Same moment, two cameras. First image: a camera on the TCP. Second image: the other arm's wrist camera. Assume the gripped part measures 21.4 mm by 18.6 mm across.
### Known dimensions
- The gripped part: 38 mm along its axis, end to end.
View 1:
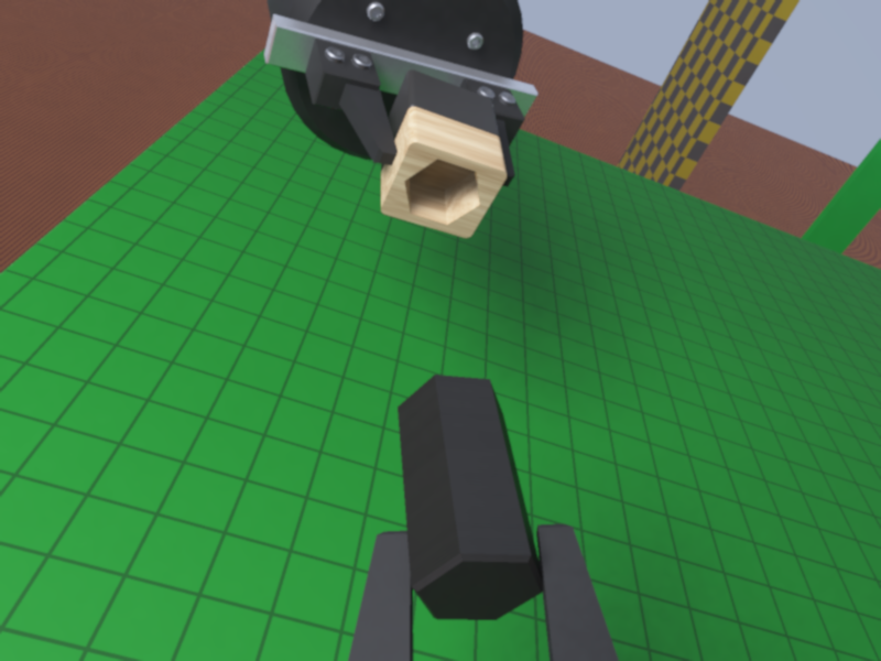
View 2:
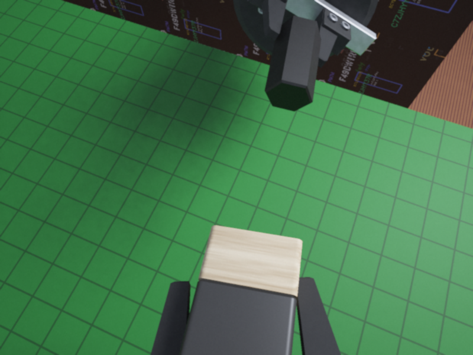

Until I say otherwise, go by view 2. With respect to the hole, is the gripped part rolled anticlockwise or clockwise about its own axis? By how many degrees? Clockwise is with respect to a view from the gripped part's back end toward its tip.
10° anticlockwise
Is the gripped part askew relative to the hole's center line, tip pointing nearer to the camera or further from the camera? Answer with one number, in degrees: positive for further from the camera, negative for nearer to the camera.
10
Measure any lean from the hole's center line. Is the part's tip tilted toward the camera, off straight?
No.
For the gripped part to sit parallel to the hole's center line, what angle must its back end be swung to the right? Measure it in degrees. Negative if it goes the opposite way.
-1
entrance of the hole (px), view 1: x=442, y=193
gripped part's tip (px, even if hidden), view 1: x=450, y=408
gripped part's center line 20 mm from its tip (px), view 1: x=464, y=492
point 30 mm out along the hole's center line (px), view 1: x=449, y=271
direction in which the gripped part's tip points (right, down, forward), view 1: [-0.11, -0.64, 0.76]
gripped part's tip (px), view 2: x=288, y=97
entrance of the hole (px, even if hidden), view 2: x=255, y=248
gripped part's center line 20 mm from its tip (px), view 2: x=294, y=62
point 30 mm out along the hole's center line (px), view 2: x=268, y=173
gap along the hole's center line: 7.0 cm
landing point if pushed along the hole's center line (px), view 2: x=264, y=248
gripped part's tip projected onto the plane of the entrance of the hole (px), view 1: x=433, y=187
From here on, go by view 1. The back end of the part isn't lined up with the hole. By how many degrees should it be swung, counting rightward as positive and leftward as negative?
-4°
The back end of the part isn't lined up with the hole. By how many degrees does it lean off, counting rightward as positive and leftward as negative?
+4°
